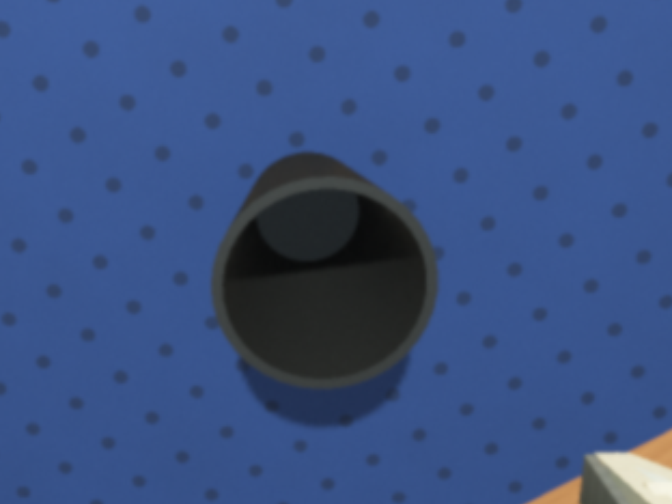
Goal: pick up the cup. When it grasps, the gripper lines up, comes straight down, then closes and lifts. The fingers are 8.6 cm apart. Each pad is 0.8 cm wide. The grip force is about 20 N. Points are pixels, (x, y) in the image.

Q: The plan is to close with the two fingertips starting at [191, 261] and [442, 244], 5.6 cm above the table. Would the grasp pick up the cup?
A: Yes
